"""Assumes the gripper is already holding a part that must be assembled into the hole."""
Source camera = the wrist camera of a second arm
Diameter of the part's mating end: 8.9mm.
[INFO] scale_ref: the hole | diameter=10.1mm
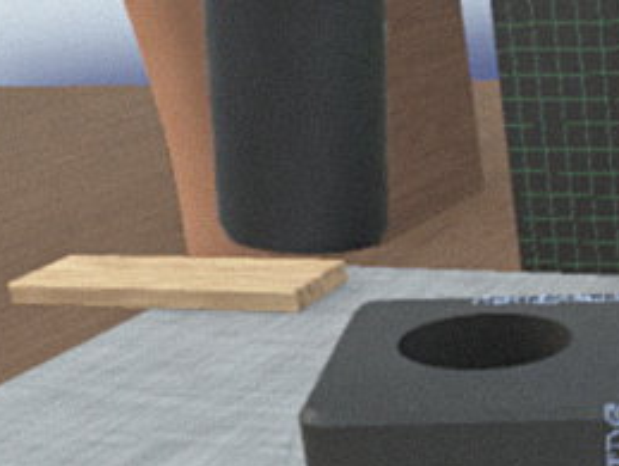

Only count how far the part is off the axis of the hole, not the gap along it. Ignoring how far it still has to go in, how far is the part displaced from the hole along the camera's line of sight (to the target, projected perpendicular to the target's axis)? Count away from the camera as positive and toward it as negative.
-0.9 mm
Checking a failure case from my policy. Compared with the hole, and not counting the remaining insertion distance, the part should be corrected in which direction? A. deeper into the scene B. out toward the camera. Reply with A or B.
A
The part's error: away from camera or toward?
Toward the camera.
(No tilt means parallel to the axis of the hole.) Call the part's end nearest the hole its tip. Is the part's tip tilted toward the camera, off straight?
Yes.
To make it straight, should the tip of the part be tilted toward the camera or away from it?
The tip should be tilted 2° away from the camera.
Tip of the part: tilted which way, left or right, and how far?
5° to the left
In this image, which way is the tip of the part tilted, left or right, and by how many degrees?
Left, 5 degrees
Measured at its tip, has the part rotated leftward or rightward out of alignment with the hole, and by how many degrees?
Leftward, 5°
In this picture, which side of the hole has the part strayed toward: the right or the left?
It has strayed toward the left.
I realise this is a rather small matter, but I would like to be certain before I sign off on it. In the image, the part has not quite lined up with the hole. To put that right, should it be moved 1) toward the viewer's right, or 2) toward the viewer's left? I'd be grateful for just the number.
1
